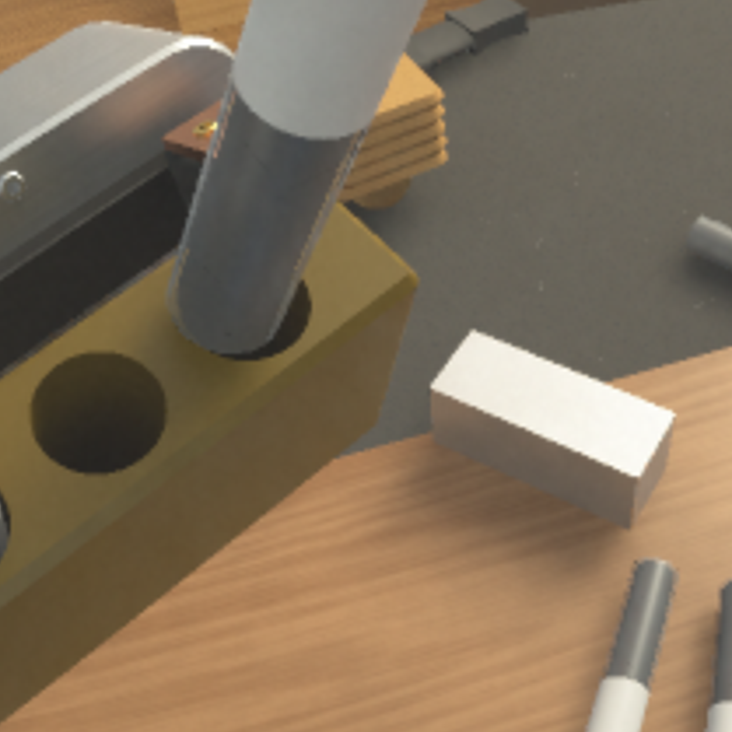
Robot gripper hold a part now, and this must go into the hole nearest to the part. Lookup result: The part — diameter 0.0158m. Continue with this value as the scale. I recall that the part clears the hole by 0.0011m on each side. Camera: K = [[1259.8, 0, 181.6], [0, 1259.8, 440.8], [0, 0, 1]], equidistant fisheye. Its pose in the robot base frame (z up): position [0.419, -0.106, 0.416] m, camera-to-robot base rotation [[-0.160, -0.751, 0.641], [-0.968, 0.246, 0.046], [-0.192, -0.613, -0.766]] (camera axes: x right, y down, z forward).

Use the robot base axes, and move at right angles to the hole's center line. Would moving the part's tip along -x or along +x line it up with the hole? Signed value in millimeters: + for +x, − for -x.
1
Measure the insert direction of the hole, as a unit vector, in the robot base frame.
[0.25, 0.14, -0.96]
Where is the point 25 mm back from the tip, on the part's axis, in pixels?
(264, 195)
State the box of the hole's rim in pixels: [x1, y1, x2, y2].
[179, 248, 311, 360]
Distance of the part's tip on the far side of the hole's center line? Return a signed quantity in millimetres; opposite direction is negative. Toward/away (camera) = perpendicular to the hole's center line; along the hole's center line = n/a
-2
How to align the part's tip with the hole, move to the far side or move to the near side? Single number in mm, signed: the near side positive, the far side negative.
-2
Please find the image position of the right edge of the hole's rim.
(311, 307)
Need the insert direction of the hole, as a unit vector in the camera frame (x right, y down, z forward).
[0.00, 0.43, 0.90]
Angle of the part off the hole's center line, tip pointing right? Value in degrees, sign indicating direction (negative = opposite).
-10
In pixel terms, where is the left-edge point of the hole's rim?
(179, 299)
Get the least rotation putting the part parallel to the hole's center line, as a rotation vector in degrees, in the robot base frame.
[-9, 2, -2]
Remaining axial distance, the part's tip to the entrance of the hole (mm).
1 mm
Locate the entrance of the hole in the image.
(245, 303)
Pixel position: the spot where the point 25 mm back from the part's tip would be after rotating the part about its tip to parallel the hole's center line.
(228, 194)
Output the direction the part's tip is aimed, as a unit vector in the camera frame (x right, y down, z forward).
[-0.17, 0.43, 0.89]
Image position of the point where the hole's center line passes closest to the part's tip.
(245, 298)
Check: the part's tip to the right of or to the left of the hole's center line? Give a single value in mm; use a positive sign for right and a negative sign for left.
-3
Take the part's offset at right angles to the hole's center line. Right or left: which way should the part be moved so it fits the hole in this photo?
right
